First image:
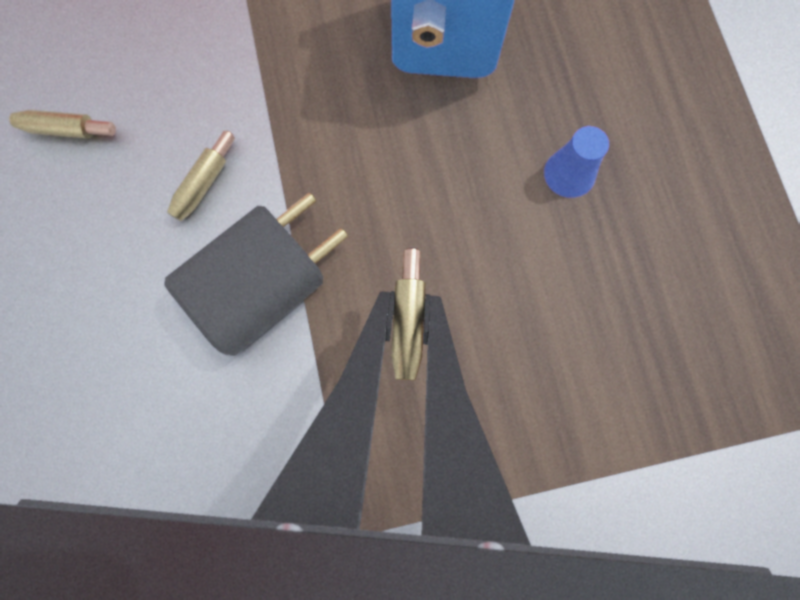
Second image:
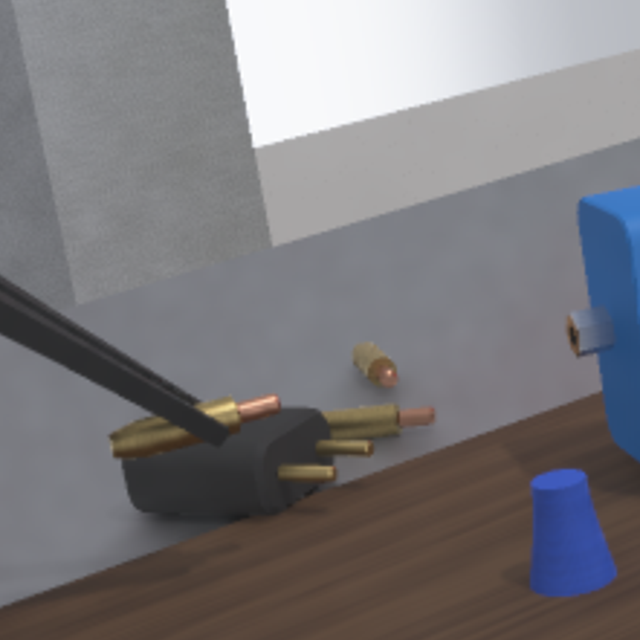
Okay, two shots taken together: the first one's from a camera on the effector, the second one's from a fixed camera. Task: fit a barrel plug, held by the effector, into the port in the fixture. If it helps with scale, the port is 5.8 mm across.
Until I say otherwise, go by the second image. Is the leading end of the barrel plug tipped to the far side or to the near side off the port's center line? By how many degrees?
Far side, 1°
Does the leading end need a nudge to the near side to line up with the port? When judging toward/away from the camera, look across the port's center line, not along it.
No
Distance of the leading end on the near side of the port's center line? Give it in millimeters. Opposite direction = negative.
1.0
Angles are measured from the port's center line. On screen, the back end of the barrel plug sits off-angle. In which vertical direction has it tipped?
Down
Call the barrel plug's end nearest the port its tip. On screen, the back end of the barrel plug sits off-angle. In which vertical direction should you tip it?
Up
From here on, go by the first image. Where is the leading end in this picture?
(412, 249)
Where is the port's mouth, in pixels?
(427, 36)
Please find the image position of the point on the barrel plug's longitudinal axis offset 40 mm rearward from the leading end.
(405, 375)
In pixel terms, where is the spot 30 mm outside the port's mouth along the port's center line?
(421, 113)
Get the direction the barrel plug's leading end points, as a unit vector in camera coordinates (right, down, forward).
[0.05, -0.98, 0.20]
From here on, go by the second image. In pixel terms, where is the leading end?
(278, 402)
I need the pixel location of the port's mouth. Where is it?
(572, 335)
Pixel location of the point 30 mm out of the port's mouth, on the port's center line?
(463, 360)
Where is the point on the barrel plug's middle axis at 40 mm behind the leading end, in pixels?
(116, 445)
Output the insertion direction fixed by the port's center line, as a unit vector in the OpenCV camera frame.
[0.89, -0.21, 0.40]
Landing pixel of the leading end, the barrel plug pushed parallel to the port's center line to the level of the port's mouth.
(573, 335)
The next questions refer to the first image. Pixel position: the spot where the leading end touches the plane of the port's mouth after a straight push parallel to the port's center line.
(430, 36)
